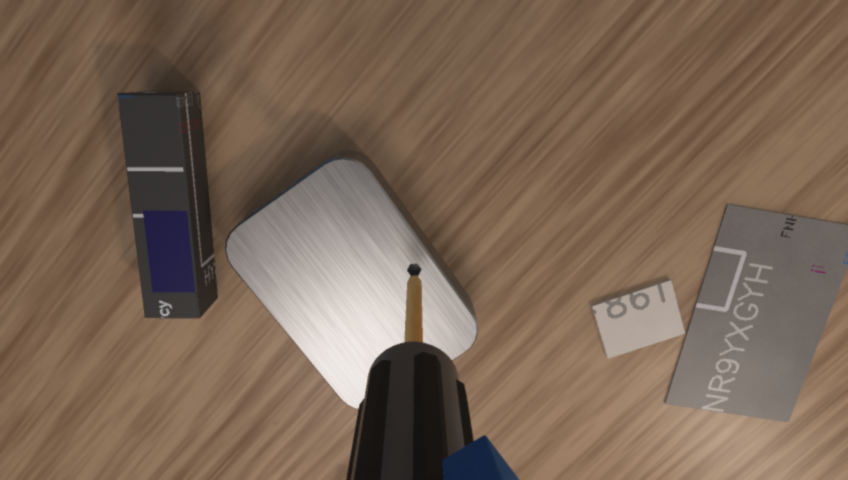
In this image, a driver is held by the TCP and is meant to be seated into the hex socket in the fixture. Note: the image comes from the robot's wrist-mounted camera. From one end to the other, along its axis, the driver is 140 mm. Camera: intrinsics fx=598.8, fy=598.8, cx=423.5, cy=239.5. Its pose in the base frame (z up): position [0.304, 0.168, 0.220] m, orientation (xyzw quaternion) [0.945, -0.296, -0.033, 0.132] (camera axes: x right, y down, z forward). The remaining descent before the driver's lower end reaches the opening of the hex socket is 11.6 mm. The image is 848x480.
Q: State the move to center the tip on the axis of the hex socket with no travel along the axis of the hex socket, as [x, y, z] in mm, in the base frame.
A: [0.0, 0.2, 0.0]

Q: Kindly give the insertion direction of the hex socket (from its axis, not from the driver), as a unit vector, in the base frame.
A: [0.00, 0.00, -1.00]

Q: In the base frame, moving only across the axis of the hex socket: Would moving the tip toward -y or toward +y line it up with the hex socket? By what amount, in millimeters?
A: 0.2 mm +y

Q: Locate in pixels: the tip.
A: (414, 281)

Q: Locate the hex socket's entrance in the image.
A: (414, 269)

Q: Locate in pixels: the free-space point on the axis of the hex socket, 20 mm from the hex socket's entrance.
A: (414, 289)

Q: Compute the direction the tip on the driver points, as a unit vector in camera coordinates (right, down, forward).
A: [-0.01, -0.27, 0.96]

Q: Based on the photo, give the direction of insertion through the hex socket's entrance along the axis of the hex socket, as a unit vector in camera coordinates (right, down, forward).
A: [-0.02, -0.27, 0.96]

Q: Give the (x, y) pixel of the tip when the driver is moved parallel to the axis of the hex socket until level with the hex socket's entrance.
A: (414, 270)

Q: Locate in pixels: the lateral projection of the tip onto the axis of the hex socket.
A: (414, 280)
